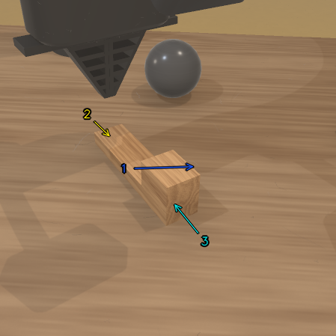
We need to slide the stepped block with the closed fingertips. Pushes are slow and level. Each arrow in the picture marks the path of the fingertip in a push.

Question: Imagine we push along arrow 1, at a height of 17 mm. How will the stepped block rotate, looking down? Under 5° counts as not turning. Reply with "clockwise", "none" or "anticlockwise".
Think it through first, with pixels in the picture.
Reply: The push goes from [134, 168] to [192, 166].
In the picture, it goes mostly right.
The center of mass is at [150, 172]. Projected to the push's height, it's at [150, 167].
The push's line passes through the center of mass.
Pushing right, through the center of mass, slides it with almost no turn.
Answer: none
